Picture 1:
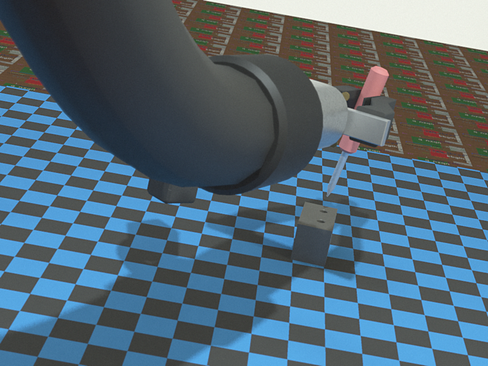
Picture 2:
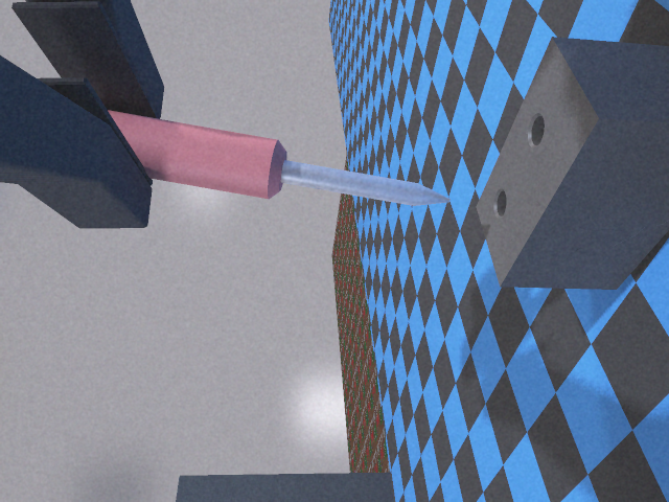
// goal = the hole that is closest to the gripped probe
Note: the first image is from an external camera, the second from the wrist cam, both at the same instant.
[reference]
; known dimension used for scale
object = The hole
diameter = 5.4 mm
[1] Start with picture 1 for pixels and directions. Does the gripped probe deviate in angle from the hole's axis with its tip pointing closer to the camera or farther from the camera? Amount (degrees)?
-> 0°
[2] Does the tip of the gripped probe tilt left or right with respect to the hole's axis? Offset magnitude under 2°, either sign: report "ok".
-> Left
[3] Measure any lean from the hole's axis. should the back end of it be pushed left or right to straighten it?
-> left
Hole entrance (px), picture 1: (323, 211)
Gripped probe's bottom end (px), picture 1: (327, 196)
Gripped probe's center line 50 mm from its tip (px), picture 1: (354, 131)
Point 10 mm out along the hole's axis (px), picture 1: (326, 197)
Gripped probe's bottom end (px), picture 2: (449, 200)
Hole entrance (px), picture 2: (499, 203)
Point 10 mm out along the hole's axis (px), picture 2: (454, 201)
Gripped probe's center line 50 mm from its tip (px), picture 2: (215, 159)
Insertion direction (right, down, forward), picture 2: [0.99, 0.03, 0.11]
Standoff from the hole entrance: 1.1 cm
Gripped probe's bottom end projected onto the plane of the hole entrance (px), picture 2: (499, 202)
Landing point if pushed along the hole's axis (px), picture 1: (324, 211)
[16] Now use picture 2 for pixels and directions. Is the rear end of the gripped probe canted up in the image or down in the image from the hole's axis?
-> Up
